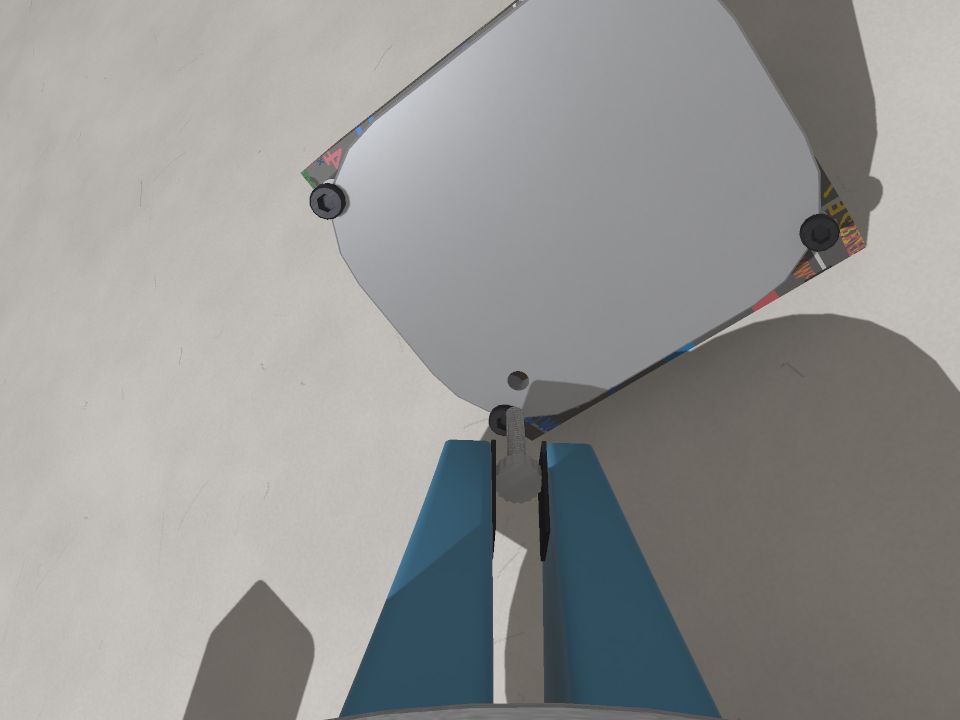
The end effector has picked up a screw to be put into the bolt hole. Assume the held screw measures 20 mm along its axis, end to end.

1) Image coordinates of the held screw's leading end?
(514, 413)
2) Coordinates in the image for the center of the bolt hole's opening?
(518, 380)
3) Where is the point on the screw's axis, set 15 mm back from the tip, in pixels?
(517, 465)
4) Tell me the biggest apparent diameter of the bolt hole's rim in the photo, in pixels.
22 px
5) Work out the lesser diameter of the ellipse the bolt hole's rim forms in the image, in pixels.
19 px
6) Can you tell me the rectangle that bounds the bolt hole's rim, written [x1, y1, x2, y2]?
[507, 371, 529, 390]
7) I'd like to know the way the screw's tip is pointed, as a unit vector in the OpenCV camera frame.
[0.01, -0.47, 0.88]
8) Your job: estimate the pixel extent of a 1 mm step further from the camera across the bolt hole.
5.2
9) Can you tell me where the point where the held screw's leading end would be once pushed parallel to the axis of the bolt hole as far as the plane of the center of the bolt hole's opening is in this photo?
(517, 396)
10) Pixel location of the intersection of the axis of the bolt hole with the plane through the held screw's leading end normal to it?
(515, 397)
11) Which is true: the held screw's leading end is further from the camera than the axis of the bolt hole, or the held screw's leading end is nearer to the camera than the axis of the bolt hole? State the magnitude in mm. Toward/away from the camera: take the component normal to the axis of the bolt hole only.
Further, 3.1 mm
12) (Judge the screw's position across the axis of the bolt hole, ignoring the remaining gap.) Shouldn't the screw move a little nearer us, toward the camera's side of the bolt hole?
Yes
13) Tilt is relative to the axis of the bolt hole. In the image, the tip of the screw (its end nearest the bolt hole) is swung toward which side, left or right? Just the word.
left
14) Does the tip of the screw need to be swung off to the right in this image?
Yes.
